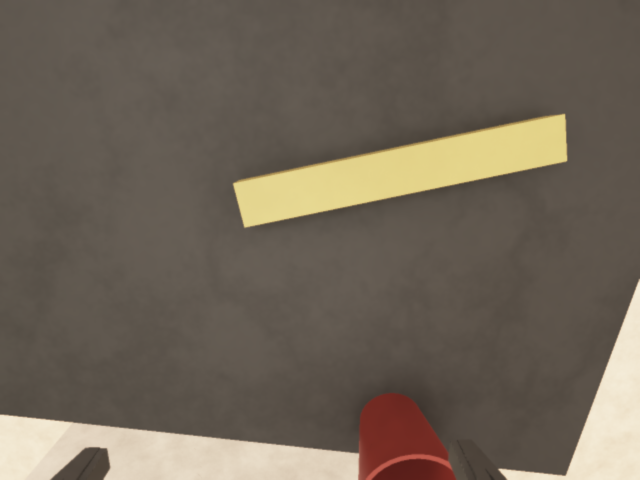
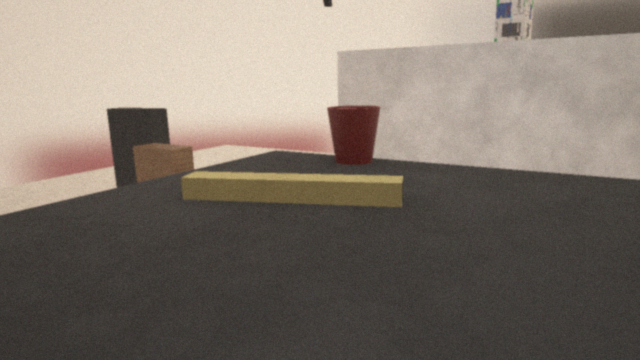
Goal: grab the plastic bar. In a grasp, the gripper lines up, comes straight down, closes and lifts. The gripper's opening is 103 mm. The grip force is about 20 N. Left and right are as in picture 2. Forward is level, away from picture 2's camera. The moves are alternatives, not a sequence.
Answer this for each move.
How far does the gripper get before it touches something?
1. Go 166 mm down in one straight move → All the way
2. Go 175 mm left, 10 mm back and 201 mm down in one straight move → About 237 mm
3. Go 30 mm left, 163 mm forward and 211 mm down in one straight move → About 258 mm
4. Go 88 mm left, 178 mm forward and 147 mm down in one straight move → About 214 mm
